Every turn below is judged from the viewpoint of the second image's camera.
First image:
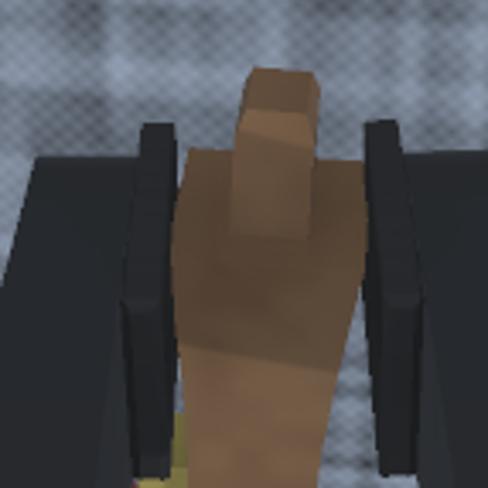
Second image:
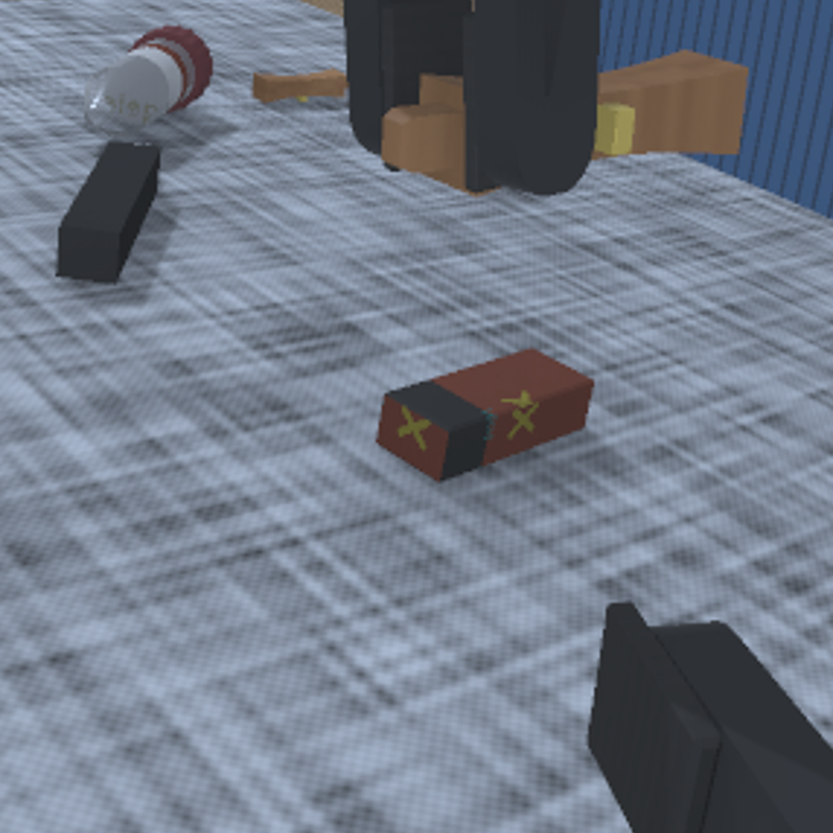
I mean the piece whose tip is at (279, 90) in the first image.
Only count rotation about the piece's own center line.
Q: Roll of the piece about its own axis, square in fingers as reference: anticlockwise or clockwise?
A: clockwise
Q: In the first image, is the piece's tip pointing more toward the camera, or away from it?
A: toward
